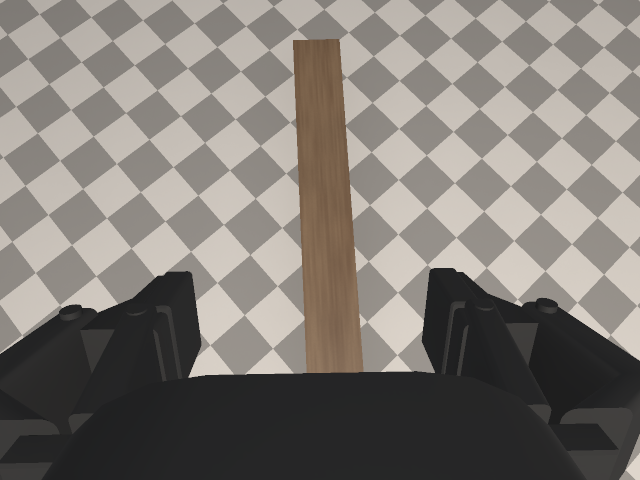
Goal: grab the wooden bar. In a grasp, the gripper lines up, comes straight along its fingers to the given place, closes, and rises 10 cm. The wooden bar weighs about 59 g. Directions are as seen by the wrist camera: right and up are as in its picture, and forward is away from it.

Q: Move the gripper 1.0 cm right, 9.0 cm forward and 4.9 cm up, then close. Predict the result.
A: It's held firmly, and lifts cleanly.

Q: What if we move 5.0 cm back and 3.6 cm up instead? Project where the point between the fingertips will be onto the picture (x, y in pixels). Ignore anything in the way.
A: (306, 149)

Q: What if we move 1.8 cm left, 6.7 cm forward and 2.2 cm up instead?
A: (275, 236)

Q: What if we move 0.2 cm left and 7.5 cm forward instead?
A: (311, 281)

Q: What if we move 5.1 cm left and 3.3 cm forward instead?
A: (180, 293)
